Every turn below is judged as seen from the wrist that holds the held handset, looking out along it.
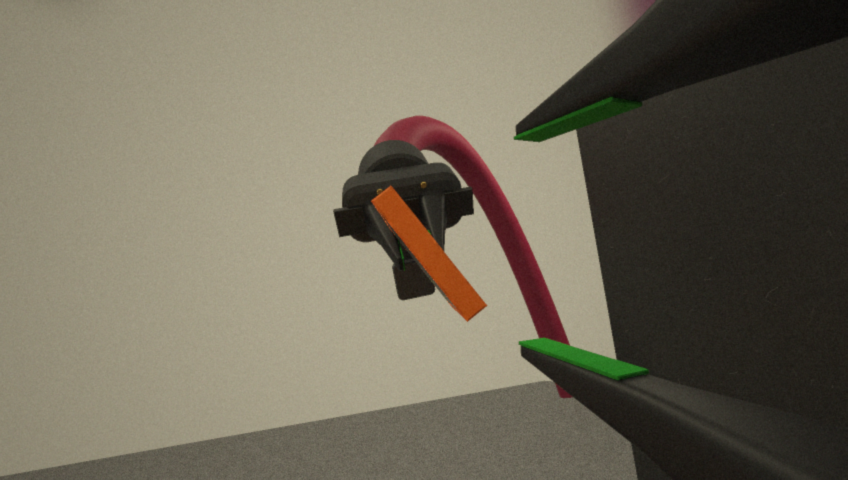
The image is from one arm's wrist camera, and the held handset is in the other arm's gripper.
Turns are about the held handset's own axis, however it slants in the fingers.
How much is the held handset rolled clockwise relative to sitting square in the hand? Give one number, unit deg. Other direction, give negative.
28
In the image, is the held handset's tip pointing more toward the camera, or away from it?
toward
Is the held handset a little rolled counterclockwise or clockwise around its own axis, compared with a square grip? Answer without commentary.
clockwise
